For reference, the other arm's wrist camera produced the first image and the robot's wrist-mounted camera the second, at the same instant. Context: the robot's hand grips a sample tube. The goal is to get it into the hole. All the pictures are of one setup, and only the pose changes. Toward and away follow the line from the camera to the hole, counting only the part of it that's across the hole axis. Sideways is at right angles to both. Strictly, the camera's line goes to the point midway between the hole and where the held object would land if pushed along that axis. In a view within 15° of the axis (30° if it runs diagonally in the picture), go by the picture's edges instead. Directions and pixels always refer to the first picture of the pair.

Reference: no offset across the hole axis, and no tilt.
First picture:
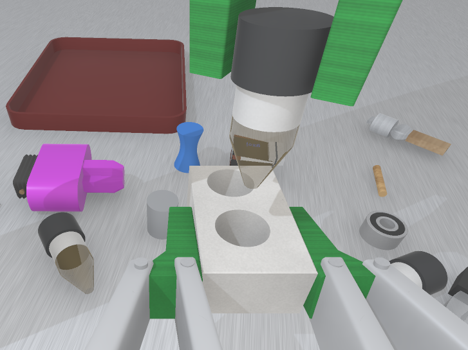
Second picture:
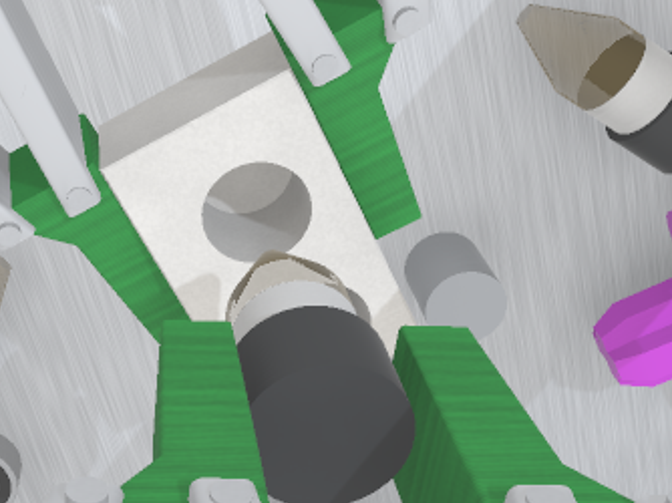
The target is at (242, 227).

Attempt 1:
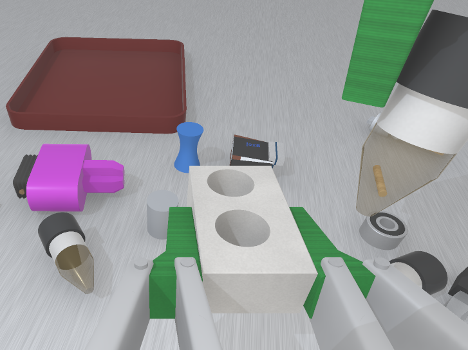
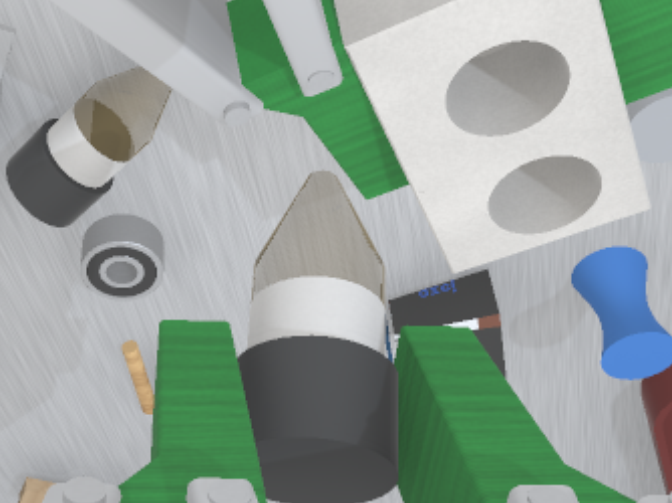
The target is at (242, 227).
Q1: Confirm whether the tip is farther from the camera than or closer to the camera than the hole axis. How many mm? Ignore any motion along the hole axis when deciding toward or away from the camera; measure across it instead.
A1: 1.5 mm closer
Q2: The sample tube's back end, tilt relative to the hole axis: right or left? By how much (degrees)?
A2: 8° right
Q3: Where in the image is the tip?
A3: (364, 211)
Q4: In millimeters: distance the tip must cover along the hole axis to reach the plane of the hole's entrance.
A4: 22.4 mm

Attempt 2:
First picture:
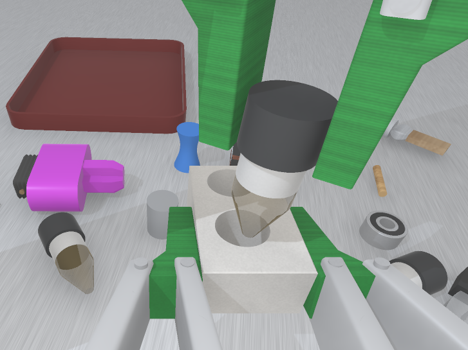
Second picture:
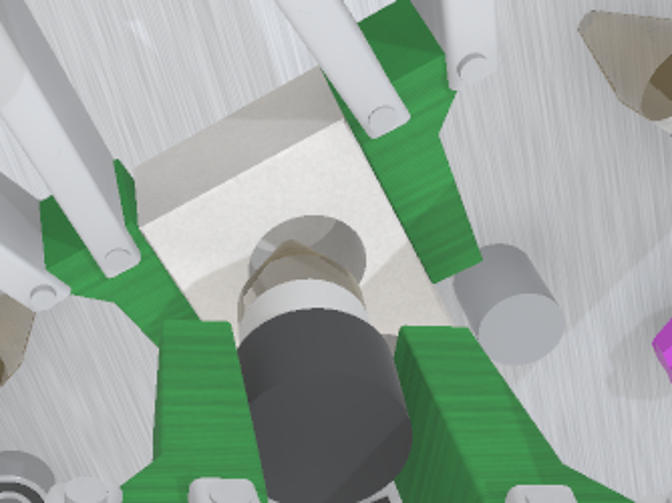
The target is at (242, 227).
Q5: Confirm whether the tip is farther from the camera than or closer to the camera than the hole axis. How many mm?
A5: 5.4 mm closer
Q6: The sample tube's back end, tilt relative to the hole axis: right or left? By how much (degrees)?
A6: 4° right
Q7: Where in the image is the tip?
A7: (248, 232)
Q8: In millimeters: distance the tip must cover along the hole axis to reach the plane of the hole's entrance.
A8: 2.8 mm
